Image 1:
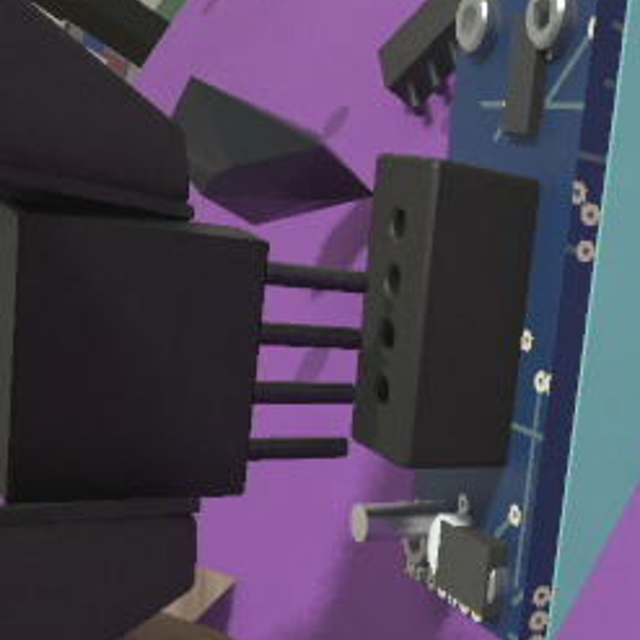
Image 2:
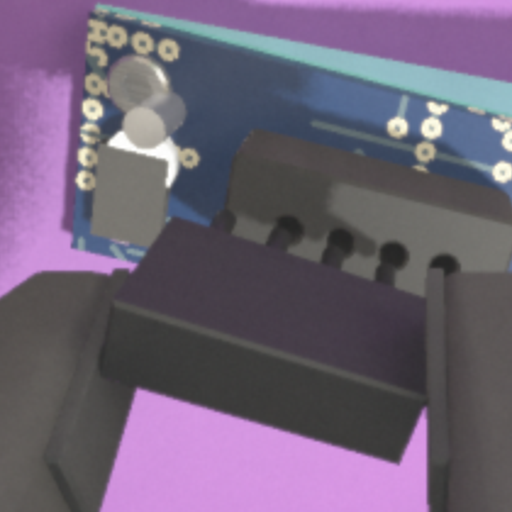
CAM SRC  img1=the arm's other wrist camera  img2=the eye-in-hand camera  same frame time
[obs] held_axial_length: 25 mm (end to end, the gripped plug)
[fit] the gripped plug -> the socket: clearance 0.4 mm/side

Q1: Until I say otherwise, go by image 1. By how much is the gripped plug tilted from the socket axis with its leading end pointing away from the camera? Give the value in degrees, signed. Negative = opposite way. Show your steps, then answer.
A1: Leading end at [353, 366]
20 mm back along its center line: [83, 356]
If it were straight, that would be at [80, 352]
The difference has a component of 2.5 px toward the camera
At about 3.22 px/mm, that's 2.5 / 3.22 = 0.8 mm
Its tail end leans asin(0.8 / 20) = 2° that way, so its leading end points away from the camera
So: 2
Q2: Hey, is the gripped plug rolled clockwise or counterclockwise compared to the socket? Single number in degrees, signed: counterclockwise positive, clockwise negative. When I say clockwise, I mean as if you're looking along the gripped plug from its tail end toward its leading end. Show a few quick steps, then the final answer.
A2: Across its leading end, its midline runs from [342, 455] to [365, 272]
Matched to the socket, that would run from [346, 458] to [361, 271]
So it's rolled about 5° clockwise
So: -5
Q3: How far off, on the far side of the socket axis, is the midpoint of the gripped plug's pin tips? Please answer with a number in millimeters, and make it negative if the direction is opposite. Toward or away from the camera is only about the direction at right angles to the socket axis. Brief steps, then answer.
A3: Image 1: leading end at [353, 366], socket at [389, 308]
Image 2: leading end at [306, 246], socket at [366, 250]
Let g be the gap along the axis, d the offset away from image 1's camera, and s the offset downward in image 1
s ≈ 5.4 mm
In image 1 it looks 2.7 mm out along the axis: 0.92 g + 0.4 d - 0.01 s = 2.7
In image 2 it looks 0.3 mm out along the axis: 0.35 g - 0.94 d = 0.3
Solving: g = 2.7 mm, d = 0.7 mm
So: 0.7
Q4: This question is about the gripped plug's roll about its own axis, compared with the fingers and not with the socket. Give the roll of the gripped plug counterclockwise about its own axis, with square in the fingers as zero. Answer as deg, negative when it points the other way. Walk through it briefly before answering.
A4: Across its leading end, its midline runs from [342, 455] to [365, 272]
Square in the fingers, that would run from [357, 460] to [350, 271]
So it's rolled about 19° clockwise
So: -19
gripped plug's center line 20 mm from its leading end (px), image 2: [273, 354]
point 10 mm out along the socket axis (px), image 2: [361, 291]
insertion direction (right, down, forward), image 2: [0.00, -0.47, 0.88]
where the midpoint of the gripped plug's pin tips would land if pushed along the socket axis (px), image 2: [309, 236]
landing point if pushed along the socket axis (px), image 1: [383, 367]
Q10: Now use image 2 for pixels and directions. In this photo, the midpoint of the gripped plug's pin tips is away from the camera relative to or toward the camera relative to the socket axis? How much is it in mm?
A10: toward, 0.2 mm
